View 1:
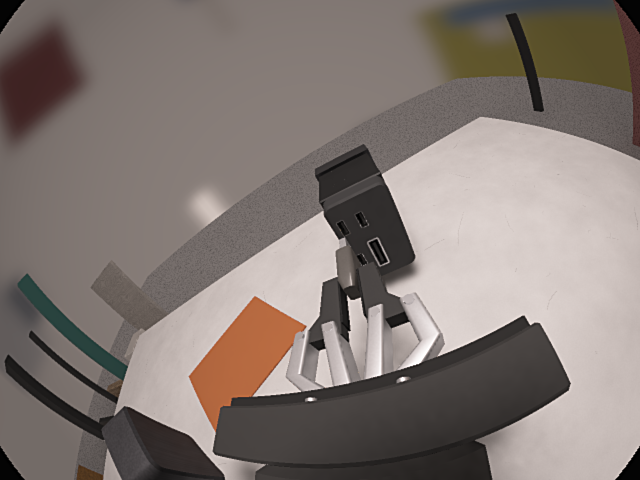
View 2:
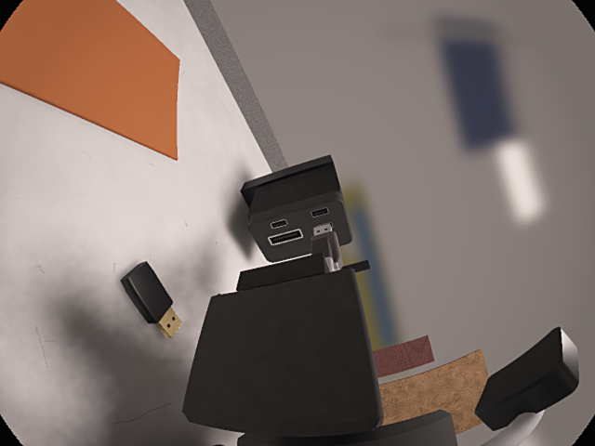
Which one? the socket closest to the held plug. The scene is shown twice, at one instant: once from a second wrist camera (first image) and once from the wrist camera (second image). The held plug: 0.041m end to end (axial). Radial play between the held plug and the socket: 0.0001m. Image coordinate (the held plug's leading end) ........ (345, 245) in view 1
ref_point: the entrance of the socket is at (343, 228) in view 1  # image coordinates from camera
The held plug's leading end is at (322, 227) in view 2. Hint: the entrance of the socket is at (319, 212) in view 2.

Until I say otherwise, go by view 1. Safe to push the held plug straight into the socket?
Yes. It's lined up and straight, so guide it straight in.
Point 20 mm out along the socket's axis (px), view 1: (345, 245)
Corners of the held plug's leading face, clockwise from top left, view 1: (338, 239), (344, 236), (352, 250), (346, 252)
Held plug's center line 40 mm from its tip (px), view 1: (352, 291)
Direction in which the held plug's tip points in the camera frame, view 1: [0.00, -0.58, 0.82]
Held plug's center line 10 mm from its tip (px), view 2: (323, 236)
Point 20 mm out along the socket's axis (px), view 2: (322, 227)
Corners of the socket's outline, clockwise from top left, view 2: (311, 212), (326, 207), (328, 212), (313, 216)
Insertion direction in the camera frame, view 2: [0.00, -0.58, 0.82]
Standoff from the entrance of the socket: 20 mm
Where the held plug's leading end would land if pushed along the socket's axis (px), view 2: (319, 212)
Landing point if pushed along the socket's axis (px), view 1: (343, 228)
